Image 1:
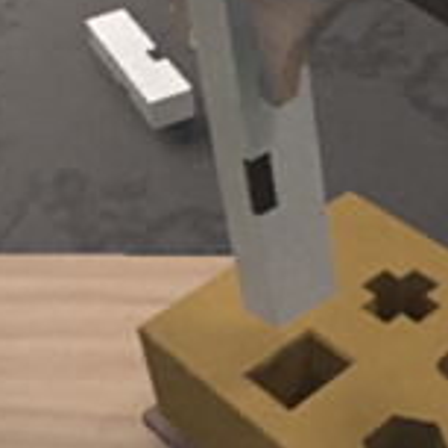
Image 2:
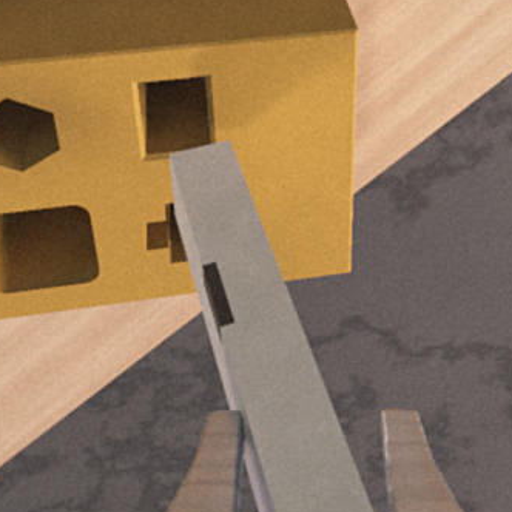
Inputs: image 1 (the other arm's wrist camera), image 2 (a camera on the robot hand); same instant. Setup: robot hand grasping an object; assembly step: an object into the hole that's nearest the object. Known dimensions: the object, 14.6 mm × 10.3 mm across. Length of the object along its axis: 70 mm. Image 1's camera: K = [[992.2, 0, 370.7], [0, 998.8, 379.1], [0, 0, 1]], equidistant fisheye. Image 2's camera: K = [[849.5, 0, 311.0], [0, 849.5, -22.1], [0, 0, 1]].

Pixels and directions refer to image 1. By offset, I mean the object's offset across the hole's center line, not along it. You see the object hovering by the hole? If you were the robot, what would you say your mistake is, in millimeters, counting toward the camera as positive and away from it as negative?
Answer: -5 mm
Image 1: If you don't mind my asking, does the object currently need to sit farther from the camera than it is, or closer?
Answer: closer
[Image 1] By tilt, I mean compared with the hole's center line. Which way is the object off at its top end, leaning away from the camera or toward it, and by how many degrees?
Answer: Away from the camera, 10°
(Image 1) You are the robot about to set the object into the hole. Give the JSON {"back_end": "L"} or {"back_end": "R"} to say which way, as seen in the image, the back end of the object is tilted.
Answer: {"back_end": "L"}
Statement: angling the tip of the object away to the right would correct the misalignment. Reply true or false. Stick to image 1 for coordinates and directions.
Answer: false
